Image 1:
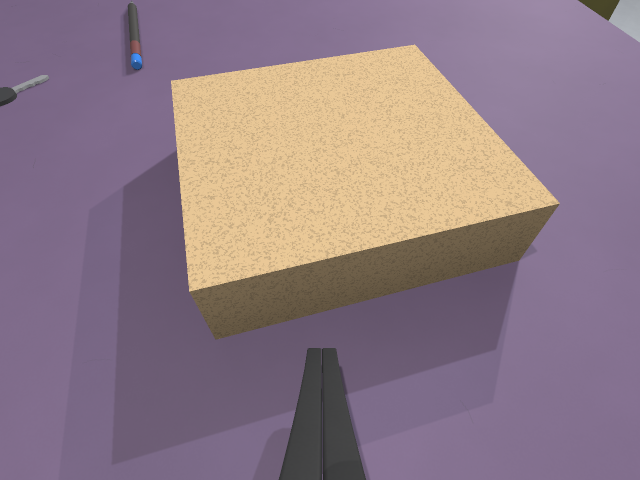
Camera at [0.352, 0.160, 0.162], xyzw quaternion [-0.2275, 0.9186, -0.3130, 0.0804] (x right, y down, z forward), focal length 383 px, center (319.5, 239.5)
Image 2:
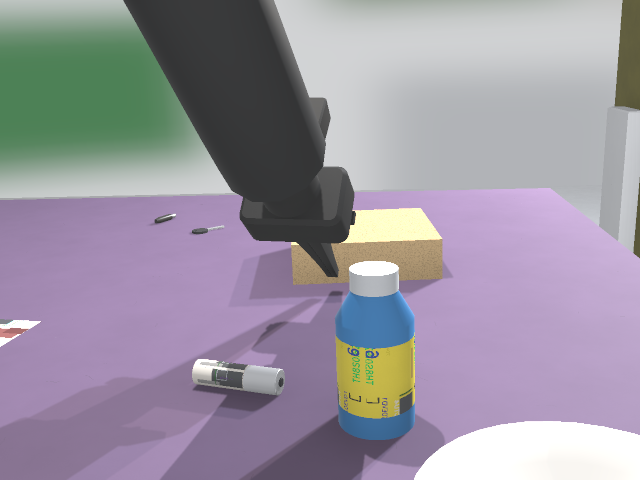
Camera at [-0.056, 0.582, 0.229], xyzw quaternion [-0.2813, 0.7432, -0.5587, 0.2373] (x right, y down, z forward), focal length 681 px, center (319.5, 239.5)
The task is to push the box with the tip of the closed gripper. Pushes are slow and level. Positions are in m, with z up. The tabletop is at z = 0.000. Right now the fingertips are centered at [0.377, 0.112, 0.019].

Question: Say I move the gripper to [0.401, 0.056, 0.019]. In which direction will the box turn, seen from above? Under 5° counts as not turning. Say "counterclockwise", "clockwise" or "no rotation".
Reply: no rotation
